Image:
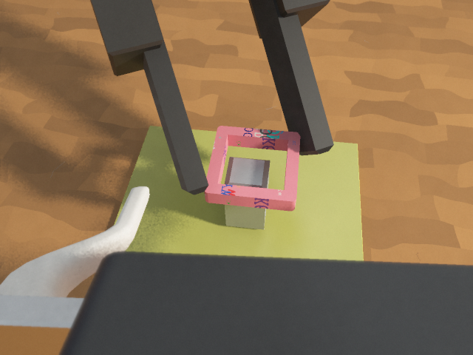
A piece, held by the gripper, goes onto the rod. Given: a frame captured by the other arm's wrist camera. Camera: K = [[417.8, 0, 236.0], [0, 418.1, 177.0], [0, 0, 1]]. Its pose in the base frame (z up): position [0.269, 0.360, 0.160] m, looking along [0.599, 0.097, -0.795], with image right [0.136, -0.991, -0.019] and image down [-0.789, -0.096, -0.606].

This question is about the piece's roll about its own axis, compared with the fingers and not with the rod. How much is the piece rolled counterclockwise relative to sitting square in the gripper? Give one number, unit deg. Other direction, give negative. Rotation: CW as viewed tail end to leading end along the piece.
-29

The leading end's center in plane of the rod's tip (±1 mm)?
Yes

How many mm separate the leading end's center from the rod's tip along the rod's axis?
0.3 mm

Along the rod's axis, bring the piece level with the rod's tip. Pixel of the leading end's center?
x=254, y=172

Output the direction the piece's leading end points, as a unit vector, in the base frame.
[0.01, 0.00, -1.00]

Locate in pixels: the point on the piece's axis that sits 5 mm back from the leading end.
x=254, y=163

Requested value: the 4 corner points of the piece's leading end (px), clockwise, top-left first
x=219, y=136, x=298, y=143, x=294, y=212, x=204, y=202

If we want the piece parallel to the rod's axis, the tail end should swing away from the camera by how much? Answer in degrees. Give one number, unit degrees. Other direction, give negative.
1

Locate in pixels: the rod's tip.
x=247, y=171

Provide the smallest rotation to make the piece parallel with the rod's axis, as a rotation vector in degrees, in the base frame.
[0, 1, 0]

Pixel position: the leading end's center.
x=254, y=171

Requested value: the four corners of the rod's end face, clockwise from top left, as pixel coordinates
x=233, y=157, x=264, y=160, x=261, y=185, x=229, y=182

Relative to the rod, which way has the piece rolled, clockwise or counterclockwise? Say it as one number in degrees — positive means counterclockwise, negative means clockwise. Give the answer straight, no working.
0

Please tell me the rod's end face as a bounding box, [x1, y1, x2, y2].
[229, 157, 264, 185]

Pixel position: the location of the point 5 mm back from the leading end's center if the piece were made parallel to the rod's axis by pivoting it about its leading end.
x=254, y=163

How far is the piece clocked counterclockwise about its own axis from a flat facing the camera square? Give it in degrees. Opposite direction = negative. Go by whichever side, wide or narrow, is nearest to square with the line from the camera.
-5

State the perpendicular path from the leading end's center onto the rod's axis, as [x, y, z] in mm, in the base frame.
[0.2, 2.6, 0.0]

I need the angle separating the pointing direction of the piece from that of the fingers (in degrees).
50°
